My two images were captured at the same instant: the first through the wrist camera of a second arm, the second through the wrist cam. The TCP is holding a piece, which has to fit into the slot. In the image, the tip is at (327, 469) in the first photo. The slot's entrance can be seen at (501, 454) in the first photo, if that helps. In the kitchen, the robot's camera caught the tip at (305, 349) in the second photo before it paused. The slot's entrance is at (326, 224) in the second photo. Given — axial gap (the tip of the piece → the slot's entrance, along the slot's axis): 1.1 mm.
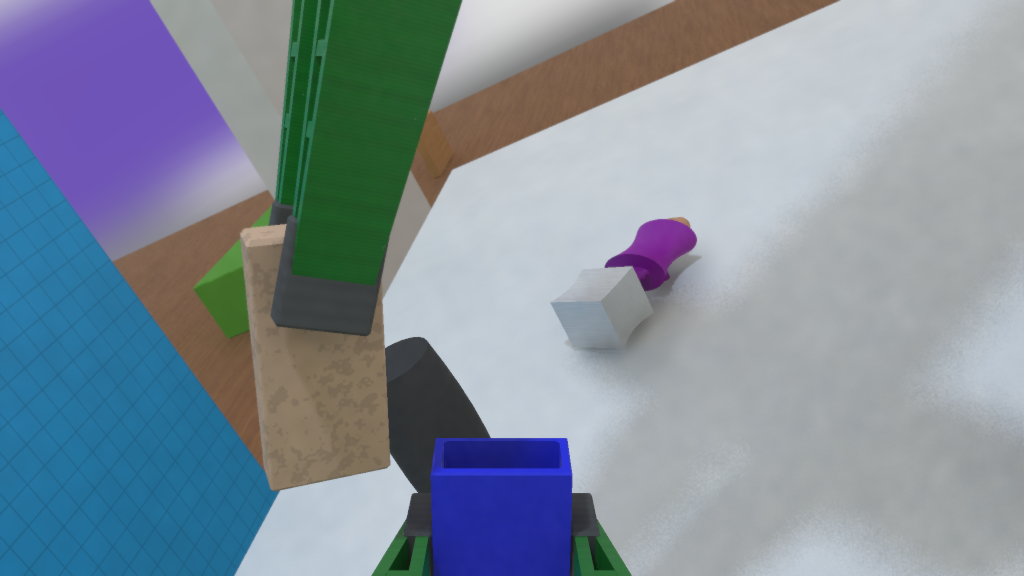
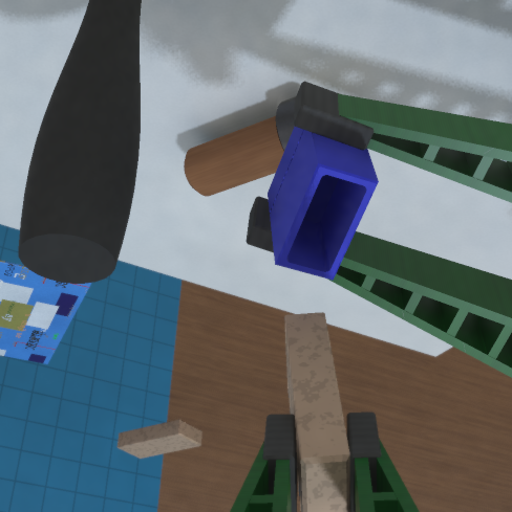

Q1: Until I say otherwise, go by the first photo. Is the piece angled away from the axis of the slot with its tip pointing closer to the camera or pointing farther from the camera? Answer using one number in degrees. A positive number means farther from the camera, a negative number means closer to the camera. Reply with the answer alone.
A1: 0.0
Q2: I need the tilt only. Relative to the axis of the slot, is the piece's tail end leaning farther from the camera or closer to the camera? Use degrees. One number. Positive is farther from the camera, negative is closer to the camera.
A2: 0.0
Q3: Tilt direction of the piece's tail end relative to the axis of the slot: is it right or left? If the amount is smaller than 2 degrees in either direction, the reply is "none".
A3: none
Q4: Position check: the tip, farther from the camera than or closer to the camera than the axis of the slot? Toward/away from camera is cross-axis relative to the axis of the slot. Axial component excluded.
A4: closer
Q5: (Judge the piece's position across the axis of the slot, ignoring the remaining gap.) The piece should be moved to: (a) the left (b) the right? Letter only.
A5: b
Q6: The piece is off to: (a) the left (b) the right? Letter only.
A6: a
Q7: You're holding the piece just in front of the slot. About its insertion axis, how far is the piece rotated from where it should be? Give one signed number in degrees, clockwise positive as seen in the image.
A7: -22.3°
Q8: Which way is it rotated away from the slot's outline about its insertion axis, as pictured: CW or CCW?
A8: CCW
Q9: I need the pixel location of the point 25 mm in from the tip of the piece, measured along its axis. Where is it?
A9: (317, 334)
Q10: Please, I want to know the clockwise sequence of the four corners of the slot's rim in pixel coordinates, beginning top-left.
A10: (443, 441), (559, 441), (562, 468), (440, 468)
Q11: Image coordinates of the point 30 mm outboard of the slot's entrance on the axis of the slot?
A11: (501, 297)
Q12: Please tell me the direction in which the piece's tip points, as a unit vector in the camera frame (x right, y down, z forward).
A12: [0.00, 0.94, 0.34]
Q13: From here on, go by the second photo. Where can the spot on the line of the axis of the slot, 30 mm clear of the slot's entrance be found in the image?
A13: (344, 312)
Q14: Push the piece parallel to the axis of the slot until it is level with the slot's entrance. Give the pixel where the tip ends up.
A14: (305, 346)
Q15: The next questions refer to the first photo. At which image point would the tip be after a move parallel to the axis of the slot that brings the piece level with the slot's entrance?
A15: (328, 475)
